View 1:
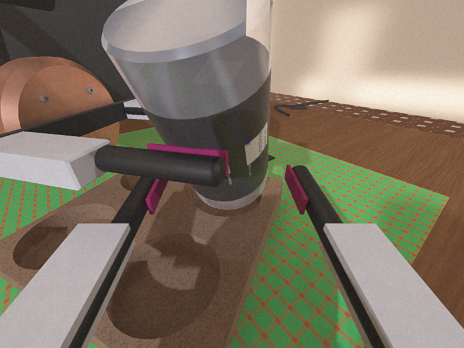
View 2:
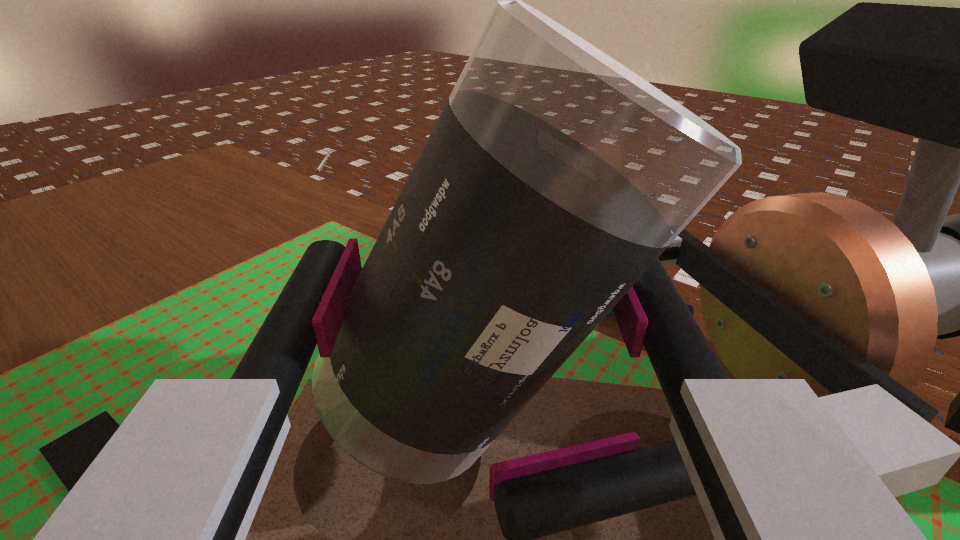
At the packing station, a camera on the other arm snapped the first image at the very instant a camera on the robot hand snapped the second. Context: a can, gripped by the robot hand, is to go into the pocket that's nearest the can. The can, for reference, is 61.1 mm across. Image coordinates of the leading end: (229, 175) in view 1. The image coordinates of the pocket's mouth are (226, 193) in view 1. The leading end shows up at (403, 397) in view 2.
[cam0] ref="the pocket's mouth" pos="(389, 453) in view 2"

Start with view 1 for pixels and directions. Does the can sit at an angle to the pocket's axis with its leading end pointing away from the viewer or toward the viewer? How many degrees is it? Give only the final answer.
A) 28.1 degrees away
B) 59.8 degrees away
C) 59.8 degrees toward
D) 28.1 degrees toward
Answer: A
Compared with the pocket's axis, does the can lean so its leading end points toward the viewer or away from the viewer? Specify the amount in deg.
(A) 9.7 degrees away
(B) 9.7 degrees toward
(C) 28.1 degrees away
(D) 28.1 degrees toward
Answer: C
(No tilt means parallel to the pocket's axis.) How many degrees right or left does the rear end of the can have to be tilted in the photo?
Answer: 8.0° right.
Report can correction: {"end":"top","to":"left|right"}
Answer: {"end":"top","to":"right"}
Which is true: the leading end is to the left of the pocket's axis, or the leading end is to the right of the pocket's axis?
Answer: Right
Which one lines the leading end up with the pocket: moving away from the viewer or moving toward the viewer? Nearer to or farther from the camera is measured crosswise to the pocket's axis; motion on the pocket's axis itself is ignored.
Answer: Away
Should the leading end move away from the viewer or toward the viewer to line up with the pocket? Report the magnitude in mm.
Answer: 7.3 mm away
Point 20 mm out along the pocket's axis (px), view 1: (226, 174)
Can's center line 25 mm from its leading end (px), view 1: (225, 158)
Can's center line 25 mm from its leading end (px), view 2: (437, 347)
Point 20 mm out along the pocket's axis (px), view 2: (383, 414)
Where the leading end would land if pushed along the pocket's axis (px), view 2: (409, 441)
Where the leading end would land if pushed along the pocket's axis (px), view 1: (230, 197)
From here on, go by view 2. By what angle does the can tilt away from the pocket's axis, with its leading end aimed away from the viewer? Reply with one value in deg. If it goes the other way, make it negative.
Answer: +8.4
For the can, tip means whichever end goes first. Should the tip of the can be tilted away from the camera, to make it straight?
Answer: No
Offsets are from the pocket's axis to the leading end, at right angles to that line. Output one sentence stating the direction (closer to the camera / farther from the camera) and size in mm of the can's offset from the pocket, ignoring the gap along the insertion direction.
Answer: The can is 3.1 mm farther from the camera.
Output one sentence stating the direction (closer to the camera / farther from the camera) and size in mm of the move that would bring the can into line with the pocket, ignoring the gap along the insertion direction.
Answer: Move it 3.1 mm closer to the camera.
